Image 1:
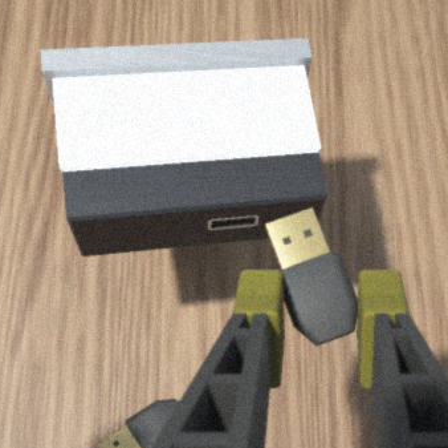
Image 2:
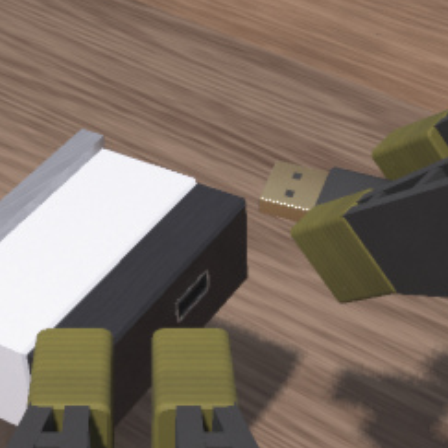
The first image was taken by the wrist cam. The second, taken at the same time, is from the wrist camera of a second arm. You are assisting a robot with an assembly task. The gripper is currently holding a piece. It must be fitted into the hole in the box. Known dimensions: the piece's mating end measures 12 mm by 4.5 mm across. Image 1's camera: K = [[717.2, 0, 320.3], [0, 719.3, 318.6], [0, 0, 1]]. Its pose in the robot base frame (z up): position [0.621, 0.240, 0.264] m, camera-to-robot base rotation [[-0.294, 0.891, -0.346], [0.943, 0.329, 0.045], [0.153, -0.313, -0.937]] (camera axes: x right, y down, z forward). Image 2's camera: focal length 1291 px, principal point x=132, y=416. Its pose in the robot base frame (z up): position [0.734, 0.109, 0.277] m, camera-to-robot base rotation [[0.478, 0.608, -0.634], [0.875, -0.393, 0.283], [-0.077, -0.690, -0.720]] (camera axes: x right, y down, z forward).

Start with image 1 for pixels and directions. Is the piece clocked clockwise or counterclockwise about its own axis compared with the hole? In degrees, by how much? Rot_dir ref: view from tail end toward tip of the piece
Counterclockwise, 8°

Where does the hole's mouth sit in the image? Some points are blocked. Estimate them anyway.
x=233, y=222

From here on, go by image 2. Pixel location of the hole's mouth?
x=192, y=295

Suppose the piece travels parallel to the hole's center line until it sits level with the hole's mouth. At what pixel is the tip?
x=211, y=168

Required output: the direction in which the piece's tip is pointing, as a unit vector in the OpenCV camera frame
[-0.93, -0.28, 0.25]

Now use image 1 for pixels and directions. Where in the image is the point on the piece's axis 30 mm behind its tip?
x=333, y=333

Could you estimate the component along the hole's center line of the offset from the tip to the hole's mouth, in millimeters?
14.1 mm

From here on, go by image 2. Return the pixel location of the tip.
x=267, y=186

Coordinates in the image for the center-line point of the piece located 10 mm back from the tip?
x=312, y=196

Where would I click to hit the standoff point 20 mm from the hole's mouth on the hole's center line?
x=268, y=323

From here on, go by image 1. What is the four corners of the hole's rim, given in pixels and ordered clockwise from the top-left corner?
x=211, y=220, x=256, y=216, x=254, y=224, x=210, y=228

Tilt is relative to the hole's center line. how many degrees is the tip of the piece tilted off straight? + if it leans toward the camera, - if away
+6°

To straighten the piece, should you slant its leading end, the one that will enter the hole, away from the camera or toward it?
away

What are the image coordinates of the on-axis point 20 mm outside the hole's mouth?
x=243, y=289

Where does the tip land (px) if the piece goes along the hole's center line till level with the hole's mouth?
x=279, y=166

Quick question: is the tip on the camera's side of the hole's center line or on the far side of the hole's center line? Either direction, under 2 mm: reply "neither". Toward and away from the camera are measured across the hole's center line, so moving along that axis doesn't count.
Camera's side

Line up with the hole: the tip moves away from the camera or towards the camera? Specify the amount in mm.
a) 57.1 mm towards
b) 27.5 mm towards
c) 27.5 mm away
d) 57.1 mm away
c

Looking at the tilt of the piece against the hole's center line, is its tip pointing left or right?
Left

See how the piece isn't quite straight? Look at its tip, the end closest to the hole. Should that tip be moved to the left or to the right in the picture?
Right

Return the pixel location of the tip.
x=288, y=218

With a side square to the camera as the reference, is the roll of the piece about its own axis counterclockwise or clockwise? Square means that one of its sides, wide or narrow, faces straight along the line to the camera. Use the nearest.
Clockwise

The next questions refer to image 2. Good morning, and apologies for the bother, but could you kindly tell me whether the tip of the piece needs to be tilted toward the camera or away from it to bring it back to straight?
Away

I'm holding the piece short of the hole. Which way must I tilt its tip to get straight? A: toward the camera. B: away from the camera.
B
